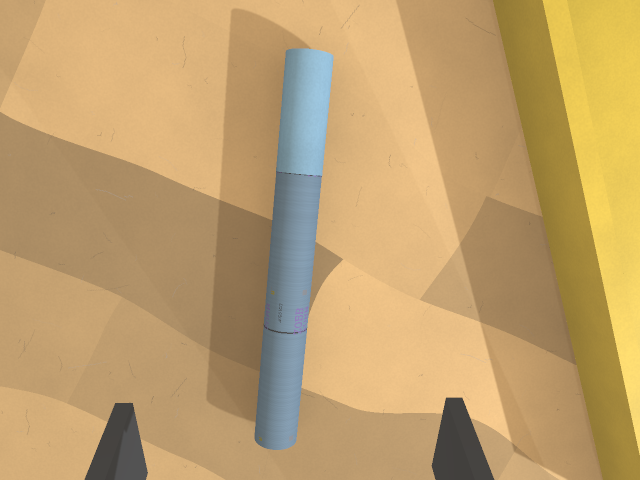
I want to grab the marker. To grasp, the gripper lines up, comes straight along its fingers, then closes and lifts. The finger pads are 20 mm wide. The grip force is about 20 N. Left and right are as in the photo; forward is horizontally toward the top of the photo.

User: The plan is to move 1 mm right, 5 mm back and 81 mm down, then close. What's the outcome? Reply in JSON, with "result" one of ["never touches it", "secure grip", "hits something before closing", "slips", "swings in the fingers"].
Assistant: {"result": "secure grip"}

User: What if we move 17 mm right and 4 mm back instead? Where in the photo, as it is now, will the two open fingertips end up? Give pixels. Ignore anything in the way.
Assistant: (228, 452) and (516, 445)

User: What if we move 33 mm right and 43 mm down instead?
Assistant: (302, 351) and (506, 348)

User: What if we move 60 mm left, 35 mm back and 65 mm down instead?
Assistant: (22, 432) and (204, 429)

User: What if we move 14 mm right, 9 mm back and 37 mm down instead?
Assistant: (232, 392) and (446, 389)
